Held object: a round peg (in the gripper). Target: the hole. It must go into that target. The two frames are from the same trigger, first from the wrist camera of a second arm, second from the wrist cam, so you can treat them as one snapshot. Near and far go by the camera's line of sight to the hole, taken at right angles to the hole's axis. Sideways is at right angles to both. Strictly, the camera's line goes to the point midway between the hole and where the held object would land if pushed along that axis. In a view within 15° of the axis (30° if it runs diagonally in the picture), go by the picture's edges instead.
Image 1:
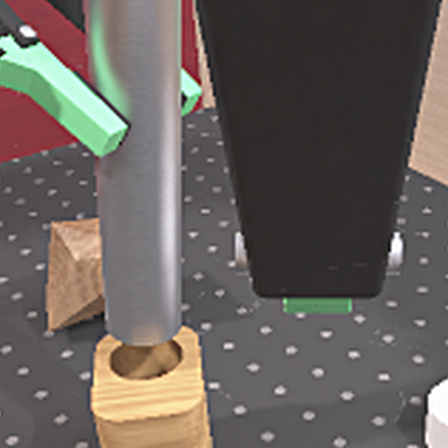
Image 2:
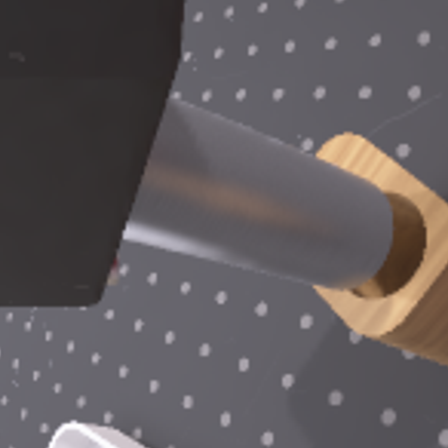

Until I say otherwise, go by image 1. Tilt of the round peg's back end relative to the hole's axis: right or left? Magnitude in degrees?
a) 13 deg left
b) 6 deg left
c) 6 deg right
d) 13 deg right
c
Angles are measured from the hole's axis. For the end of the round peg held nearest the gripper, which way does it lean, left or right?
right
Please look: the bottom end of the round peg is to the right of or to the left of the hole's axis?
Right
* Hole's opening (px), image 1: (146, 357)
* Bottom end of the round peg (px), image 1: (144, 327)
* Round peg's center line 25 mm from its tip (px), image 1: (142, 275)
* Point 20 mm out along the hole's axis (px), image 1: (139, 317)
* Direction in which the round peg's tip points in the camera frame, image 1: [-0.10, 0.80, 0.59]
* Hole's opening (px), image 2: (377, 244)
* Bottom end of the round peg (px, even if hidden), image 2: (350, 234)
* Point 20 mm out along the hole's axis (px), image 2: (341, 223)
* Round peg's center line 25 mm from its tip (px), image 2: (289, 213)
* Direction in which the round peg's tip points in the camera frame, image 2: [0.86, 0.19, 0.47]
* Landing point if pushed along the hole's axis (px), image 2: (376, 249)
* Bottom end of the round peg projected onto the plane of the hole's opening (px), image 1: (149, 356)
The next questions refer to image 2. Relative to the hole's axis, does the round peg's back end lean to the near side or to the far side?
Far side
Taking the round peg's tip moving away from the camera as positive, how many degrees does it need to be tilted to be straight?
2°
